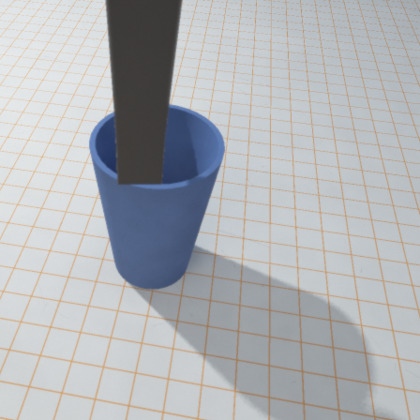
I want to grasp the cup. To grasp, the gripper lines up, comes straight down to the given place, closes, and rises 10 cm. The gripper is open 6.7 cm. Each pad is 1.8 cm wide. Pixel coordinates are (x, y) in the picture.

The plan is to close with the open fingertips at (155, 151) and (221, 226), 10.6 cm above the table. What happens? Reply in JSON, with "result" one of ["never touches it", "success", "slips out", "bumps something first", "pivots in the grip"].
{"result": "success"}
